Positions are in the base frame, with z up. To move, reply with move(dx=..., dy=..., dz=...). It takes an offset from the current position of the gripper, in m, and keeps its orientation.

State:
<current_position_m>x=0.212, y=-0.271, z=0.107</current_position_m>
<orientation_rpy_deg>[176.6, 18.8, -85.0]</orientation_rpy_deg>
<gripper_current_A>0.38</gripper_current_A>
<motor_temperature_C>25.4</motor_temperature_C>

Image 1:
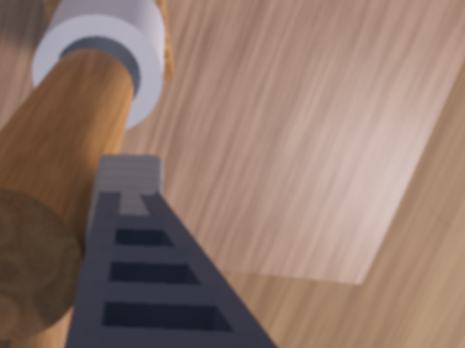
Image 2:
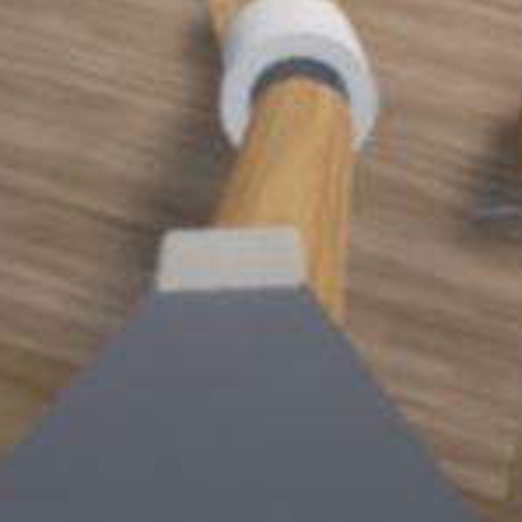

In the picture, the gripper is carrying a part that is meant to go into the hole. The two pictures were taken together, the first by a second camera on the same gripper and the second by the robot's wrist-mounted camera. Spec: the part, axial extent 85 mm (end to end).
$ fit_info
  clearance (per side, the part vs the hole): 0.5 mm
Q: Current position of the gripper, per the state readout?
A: x=0.212, y=-0.271, z=0.107
